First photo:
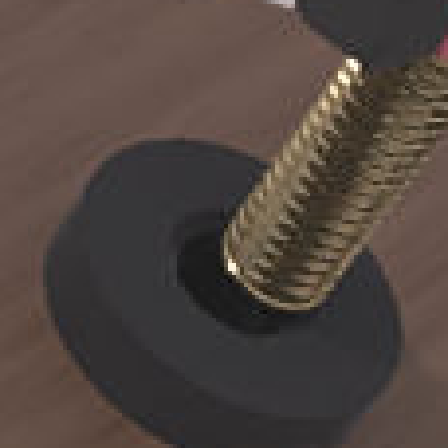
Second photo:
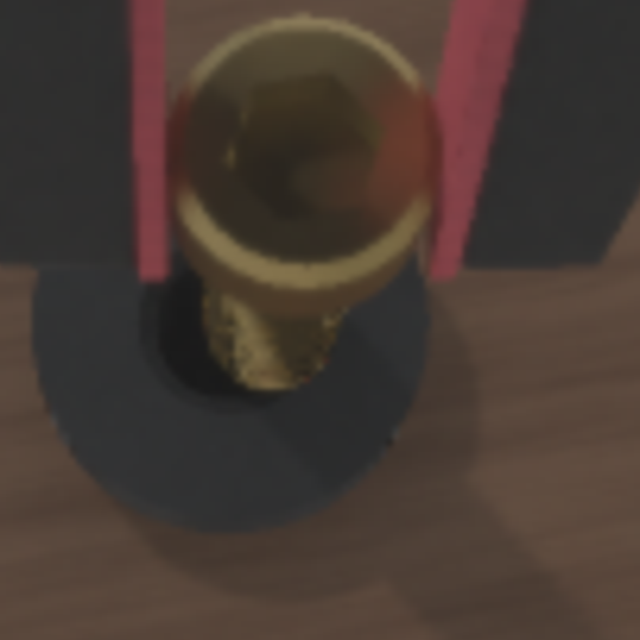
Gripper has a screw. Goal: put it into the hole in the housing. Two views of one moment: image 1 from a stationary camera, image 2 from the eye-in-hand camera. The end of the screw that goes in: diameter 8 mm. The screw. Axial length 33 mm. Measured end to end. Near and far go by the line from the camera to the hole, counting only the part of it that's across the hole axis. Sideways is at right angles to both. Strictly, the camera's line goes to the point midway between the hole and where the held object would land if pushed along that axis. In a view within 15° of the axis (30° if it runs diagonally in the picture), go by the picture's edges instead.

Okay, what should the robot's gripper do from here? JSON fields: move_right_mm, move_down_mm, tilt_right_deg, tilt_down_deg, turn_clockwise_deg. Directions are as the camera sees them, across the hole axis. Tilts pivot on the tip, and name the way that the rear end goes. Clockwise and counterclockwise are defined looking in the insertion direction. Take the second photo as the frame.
{"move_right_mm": -2.4, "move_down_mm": -0.3, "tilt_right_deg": 0, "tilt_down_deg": 0, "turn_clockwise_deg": 0}

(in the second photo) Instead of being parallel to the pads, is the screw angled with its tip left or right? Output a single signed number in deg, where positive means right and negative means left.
0.0

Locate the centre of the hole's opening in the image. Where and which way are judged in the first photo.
x=243, y=273

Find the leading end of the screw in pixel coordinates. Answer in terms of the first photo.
x=271, y=267

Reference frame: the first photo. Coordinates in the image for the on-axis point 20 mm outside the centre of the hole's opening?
x=390, y=68

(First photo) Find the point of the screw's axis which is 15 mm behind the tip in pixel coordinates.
x=380, y=117

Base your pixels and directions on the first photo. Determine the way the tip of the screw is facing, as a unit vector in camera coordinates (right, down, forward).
[-0.43, 0.69, 0.59]

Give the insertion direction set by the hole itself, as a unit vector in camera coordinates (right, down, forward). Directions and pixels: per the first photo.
[-0.43, 0.69, 0.59]

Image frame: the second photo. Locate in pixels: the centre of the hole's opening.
x=230, y=323

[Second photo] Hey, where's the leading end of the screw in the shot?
x=270, y=327

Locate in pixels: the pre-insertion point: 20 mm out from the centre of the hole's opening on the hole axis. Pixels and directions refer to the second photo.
x=240, y=225

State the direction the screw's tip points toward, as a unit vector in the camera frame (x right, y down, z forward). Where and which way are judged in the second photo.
[0.00, 0.05, 1.00]

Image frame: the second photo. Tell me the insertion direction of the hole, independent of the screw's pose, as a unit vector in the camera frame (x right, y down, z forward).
[0.00, 0.05, 1.00]

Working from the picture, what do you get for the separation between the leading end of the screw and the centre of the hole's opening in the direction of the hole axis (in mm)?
0 mm

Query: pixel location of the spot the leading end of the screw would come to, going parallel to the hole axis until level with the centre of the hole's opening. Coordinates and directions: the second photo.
x=270, y=328

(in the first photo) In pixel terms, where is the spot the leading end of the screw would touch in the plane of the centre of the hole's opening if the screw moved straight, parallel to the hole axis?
x=270, y=269

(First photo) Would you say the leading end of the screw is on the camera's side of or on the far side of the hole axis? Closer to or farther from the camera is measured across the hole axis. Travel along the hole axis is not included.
far side

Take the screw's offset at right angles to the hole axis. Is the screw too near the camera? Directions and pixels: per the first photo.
No
